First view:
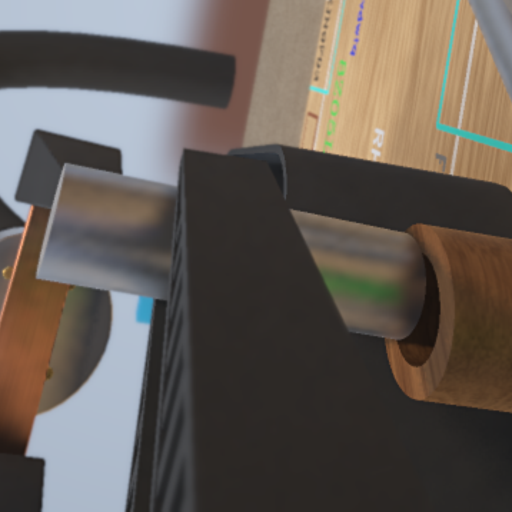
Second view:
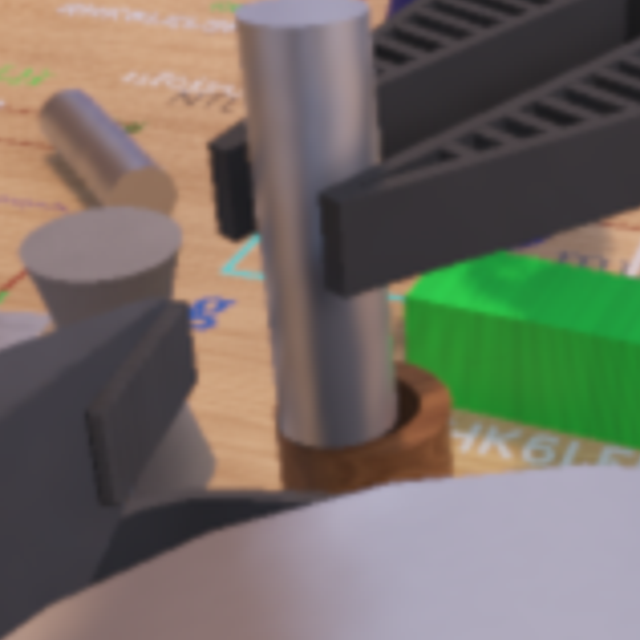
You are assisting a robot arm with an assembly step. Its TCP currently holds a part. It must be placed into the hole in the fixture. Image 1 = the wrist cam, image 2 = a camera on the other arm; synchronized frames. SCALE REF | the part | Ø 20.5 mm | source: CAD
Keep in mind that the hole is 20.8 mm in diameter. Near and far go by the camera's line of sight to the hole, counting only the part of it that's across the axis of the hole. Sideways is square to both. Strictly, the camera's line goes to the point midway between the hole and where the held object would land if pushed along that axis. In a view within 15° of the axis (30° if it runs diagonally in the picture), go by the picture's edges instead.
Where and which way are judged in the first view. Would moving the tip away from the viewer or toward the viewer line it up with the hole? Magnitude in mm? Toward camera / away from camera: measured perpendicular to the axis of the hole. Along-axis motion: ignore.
toward, 6 mm
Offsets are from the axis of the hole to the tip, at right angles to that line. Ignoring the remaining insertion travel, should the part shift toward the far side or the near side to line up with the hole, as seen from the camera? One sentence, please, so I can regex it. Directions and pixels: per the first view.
It should shift toward the near side.
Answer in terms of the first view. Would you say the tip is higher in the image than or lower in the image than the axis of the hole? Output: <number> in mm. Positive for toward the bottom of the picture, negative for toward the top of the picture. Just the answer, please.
-4
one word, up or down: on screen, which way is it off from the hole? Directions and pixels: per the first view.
up
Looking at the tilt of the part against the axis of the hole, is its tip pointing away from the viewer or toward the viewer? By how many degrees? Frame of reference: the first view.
away, 6 deg
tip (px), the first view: (398, 284)
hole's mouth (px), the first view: (415, 307)
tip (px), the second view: (338, 417)
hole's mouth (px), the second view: (363, 405)
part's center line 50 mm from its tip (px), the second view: (313, 142)
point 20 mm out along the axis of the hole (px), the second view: (356, 308)
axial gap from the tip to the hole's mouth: 1 mm
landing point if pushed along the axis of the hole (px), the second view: (338, 423)
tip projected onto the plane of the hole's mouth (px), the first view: (404, 285)
